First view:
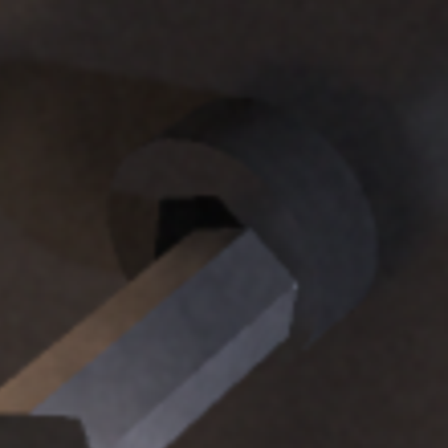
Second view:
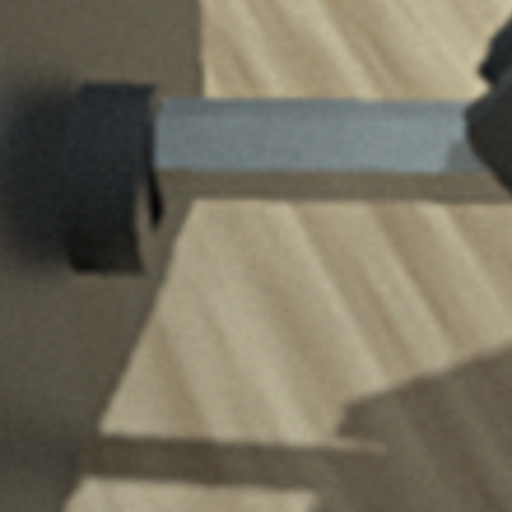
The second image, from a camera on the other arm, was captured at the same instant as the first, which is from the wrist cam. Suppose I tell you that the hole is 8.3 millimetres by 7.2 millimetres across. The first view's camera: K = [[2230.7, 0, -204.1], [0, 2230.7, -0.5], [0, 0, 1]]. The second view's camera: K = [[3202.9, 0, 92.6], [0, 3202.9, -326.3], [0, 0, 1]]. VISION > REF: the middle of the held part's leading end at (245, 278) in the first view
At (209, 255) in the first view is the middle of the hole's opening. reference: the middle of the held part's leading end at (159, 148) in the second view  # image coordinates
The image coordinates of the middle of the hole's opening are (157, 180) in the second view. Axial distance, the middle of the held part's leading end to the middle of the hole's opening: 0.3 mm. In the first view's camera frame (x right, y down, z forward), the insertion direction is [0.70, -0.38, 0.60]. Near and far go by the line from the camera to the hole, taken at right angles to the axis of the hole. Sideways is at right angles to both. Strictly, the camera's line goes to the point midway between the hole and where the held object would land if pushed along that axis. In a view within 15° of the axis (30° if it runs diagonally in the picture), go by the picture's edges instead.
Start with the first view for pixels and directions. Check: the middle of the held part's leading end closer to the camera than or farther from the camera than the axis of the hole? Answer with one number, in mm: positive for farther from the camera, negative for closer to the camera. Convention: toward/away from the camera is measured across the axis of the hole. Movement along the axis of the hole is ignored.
-1
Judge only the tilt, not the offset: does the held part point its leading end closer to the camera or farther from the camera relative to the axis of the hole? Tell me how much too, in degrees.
Farther, 1°
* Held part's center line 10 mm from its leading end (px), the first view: (139, 370)
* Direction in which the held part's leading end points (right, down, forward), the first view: [0.67, -0.39, 0.63]
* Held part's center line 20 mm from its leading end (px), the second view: (433, 151)
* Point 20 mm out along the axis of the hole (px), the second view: (431, 194)
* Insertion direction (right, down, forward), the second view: [-0.98, -0.01, 0.22]
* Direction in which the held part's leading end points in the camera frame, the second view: [-0.97, 0.02, 0.23]
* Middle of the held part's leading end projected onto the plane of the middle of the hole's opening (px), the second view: (155, 148)
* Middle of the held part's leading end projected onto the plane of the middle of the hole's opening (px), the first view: (248, 276)
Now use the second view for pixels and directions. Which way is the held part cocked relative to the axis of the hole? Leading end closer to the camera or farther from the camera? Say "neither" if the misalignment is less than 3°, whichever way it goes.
neither
